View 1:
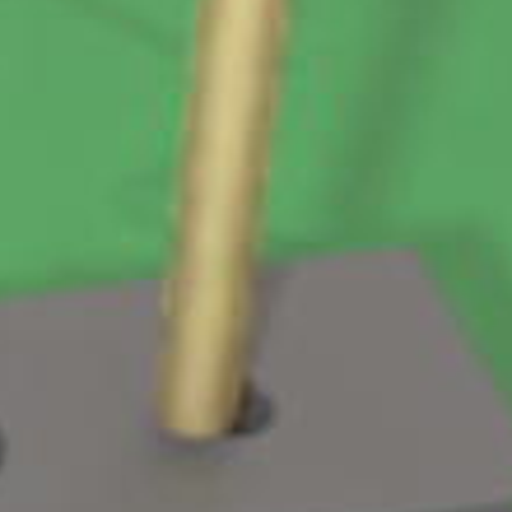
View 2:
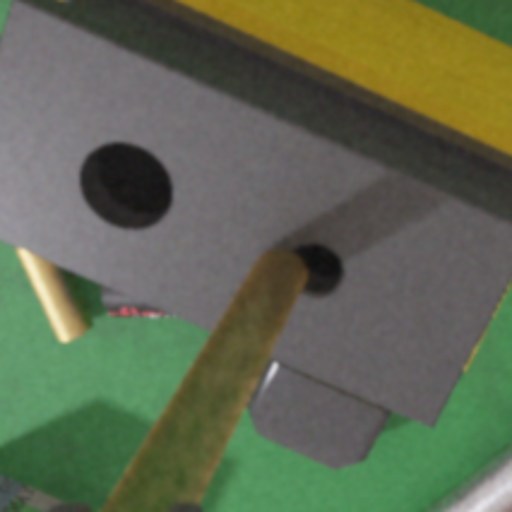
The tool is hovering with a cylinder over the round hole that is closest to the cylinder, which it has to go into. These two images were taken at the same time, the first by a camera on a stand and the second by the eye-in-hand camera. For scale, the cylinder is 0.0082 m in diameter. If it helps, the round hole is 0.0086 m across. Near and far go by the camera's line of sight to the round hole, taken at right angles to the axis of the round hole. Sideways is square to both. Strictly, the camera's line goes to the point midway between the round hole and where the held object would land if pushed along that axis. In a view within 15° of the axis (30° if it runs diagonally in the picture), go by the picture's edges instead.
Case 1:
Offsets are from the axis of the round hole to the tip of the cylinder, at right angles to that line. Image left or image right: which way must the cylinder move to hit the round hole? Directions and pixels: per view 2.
Image right
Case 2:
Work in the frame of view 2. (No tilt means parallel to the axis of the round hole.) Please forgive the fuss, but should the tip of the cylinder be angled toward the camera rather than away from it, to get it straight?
Yes
